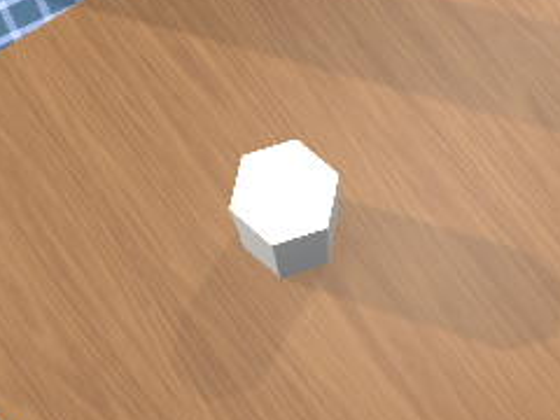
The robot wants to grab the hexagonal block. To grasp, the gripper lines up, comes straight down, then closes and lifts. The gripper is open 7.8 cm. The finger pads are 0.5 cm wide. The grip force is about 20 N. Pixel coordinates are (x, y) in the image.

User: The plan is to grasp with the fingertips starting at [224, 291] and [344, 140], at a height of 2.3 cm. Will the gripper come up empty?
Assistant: No
